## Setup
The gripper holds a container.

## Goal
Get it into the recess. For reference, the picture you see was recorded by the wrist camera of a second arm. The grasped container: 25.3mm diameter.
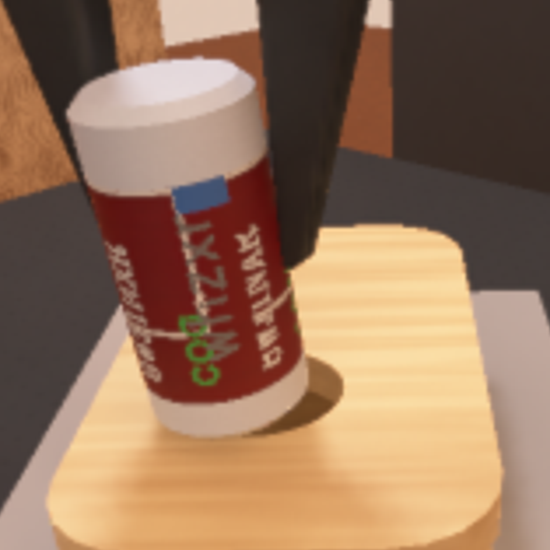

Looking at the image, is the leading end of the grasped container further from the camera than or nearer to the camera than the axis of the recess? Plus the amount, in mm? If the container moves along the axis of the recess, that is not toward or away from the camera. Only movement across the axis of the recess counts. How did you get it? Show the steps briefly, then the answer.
Leading end at (233, 398), recess at (260, 390)
Gap along the axis ≈ 1.9 mm
Pushed straight in, it lands at (234, 408)
Its miss has a component of 15.3 px nearer to the camera
Scale that way ≈ 3.05 px/mm
Offset = 15.3 / 3.05 = 5.0 mm
=> nearer, 5.0 mm

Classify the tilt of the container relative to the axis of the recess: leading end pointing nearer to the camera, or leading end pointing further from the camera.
further

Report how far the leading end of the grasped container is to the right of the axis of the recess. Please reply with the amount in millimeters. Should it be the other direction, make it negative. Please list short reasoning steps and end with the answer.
Leading end at (233, 398), recess at (260, 390)
Gap along the axis ≈ 1.9 mm
Pushed straight in, it lands at (234, 408)
Its miss has a component of 27.6 px to the left
Scale that way ≈ 6.12 px/mm
Offset = 27.6 / 6.12 = 4.5 mm
=> -4.5
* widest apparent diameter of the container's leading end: 133 px
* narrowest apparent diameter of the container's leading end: 71 px
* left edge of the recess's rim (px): (174, 399)
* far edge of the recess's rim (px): (255, 351)
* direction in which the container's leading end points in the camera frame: [0.10, 0.85, 0.51]
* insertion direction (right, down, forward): [0.01, 0.89, 0.45]
